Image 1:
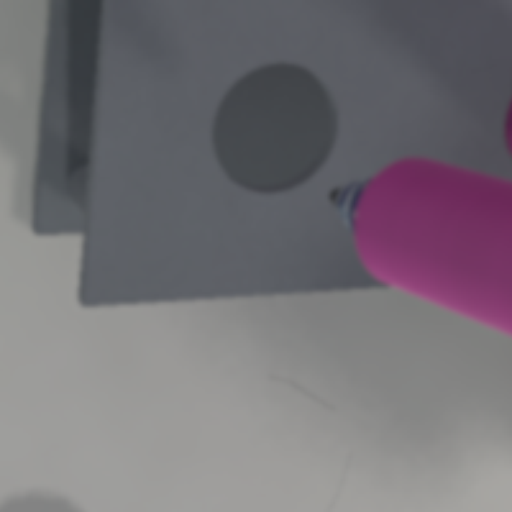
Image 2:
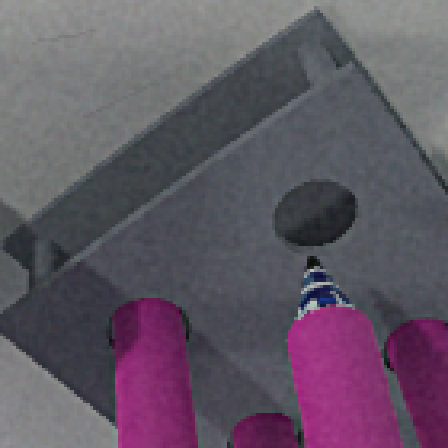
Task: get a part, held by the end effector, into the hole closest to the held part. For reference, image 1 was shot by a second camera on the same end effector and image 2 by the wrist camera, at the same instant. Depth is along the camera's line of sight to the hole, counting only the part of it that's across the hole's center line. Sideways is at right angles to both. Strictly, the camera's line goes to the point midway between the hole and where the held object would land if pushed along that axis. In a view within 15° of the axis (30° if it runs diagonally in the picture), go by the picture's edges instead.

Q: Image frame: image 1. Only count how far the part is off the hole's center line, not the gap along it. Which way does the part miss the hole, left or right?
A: right

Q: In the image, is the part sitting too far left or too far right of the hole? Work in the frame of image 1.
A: Right

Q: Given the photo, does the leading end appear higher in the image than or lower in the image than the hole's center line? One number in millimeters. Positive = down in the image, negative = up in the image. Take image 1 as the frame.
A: 3.7

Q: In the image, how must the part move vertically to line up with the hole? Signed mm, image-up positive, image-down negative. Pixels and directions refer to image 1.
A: +3.7 mm

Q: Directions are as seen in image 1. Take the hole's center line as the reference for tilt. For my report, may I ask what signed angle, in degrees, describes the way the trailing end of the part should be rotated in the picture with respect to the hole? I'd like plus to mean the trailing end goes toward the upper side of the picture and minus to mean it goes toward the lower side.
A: -6°

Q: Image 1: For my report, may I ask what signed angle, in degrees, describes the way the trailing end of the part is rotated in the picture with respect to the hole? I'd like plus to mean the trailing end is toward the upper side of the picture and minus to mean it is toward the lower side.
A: +6°

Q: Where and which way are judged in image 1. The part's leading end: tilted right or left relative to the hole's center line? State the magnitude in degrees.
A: Left, 6°

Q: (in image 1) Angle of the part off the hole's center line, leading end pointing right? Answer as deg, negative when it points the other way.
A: -6
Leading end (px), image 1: (334, 195)
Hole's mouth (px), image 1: (276, 128)
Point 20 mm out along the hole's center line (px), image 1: (344, 178)
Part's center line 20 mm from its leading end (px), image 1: (436, 230)
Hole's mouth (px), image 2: (317, 218)
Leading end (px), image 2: (311, 258)
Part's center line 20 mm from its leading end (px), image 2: (336, 362)
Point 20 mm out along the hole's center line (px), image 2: (344, 293)
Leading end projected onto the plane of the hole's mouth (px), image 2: (295, 209)
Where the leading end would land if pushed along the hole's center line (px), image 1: (289, 160)
